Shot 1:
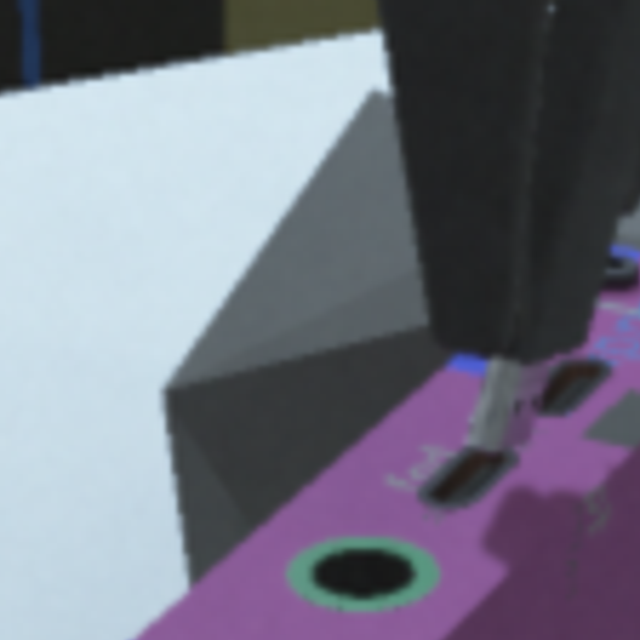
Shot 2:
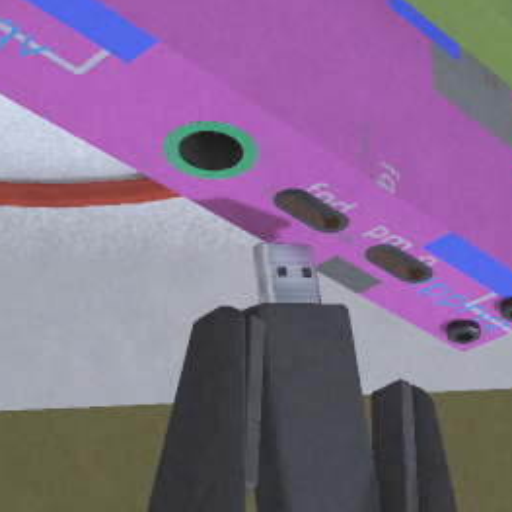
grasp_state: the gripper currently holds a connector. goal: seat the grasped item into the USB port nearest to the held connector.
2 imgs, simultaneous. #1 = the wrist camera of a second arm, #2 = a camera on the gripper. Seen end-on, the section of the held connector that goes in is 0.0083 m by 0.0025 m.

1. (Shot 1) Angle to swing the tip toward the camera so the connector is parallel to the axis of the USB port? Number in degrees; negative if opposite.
-15.9
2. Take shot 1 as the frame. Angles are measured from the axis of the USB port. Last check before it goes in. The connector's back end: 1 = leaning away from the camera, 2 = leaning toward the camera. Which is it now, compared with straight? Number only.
1
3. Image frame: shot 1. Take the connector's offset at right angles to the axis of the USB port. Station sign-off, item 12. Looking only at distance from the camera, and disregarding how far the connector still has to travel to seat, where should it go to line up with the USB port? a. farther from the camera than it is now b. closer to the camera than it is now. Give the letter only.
a
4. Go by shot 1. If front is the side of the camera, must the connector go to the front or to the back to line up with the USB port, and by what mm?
To the back, 3 mm.
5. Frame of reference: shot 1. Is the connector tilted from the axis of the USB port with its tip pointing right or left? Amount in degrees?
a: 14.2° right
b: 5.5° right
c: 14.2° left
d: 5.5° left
c
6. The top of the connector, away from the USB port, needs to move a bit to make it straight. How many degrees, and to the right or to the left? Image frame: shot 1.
14.2° to the left
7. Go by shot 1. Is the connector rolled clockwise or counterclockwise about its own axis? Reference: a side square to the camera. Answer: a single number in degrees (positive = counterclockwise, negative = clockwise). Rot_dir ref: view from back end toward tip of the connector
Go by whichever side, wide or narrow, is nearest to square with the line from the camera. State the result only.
-16.8
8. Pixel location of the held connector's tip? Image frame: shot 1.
(497, 444)
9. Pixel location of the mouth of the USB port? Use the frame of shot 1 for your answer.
(468, 476)
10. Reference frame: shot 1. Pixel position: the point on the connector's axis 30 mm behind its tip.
(611, 24)
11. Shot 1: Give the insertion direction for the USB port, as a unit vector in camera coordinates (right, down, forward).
[-0.06, 0.89, 0.46]
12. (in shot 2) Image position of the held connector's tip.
(282, 245)
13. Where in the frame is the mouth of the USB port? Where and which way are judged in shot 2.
(311, 211)
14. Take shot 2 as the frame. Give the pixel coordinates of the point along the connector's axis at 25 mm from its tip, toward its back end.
(317, 485)
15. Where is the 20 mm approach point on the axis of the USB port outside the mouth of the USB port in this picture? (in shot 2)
(308, 378)
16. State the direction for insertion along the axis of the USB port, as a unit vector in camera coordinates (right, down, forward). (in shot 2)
[0.01, -0.73, 0.68]
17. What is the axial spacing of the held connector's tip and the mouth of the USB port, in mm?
4 mm
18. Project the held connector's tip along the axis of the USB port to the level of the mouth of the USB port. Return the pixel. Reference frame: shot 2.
(284, 215)
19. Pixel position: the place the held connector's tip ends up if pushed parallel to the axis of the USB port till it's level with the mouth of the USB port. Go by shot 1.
(496, 494)
